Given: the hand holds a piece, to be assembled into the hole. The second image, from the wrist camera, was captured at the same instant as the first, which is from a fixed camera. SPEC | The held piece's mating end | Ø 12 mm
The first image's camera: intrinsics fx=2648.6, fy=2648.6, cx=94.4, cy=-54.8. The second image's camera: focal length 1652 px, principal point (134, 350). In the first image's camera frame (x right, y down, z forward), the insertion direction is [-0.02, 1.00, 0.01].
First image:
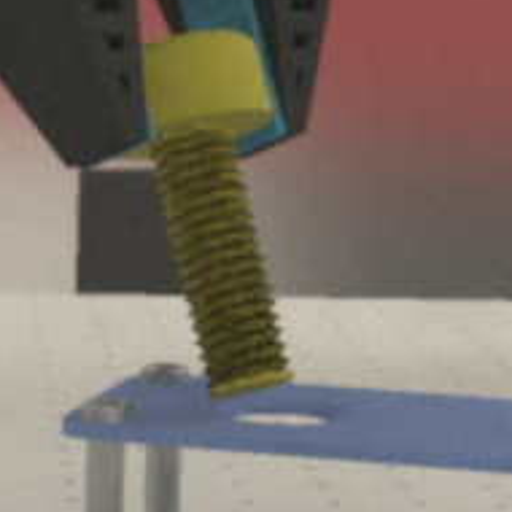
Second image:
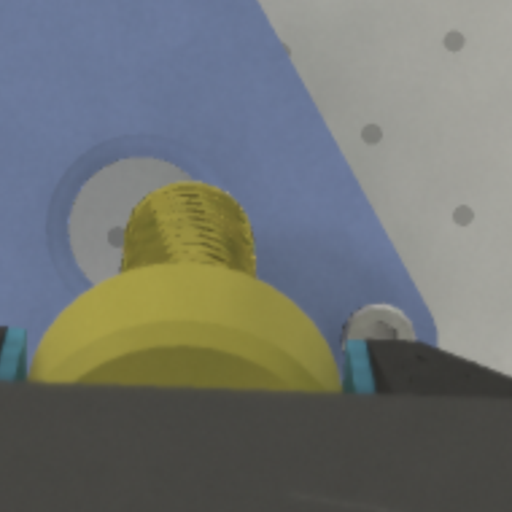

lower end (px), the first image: (251, 388)
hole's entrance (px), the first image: (281, 410)
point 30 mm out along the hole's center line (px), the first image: (286, 179)
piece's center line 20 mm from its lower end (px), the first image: (214, 238)
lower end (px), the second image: (189, 240)
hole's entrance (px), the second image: (140, 229)
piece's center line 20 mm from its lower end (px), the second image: (186, 330)
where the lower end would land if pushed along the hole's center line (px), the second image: (189, 241)
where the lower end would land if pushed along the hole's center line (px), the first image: (251, 413)
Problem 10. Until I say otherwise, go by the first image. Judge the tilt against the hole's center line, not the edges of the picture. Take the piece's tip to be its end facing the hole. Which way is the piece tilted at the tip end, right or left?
Right
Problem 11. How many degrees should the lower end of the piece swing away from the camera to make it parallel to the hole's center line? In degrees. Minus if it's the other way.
+16
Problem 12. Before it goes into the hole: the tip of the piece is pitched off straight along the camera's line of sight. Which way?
Toward the lens
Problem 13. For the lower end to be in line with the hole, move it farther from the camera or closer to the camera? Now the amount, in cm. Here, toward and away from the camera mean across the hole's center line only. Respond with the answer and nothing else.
0.26 cm farther
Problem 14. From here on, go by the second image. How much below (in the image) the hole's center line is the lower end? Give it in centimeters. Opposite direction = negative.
+0.11
